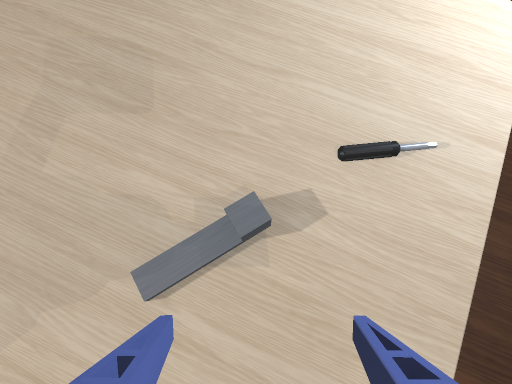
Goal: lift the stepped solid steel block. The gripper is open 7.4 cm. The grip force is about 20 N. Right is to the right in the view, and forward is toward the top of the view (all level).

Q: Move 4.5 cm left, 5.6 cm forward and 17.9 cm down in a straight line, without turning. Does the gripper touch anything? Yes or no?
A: Yes
